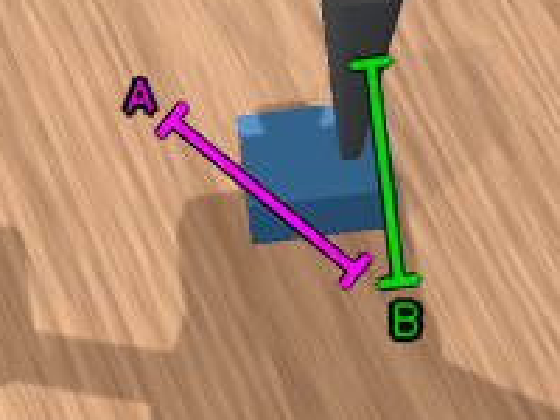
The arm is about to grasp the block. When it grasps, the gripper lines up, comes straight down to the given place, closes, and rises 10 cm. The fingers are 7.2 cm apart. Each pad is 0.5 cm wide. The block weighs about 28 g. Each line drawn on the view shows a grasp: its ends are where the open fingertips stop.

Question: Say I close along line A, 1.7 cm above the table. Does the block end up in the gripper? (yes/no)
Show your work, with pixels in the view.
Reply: Open fingertips: (171, 120) and (355, 271)
Way in: clear.
The fingers overlap it by 0.8 cm from their tips.
They only catch its edge, so the first finger pushes it aside.
Answer: no
